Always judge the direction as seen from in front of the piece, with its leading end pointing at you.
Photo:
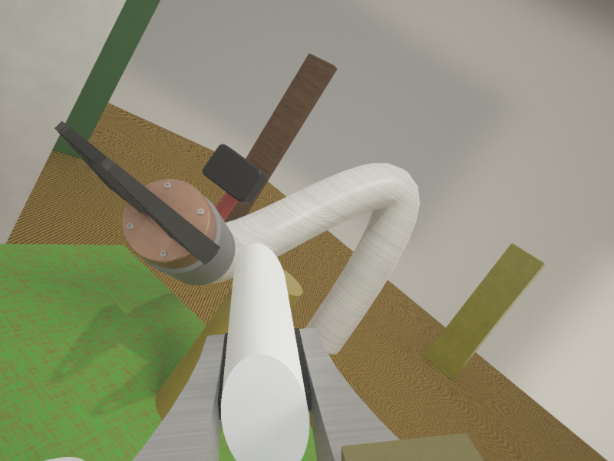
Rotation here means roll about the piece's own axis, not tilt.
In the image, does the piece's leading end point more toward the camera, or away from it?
Away
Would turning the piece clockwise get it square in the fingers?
No
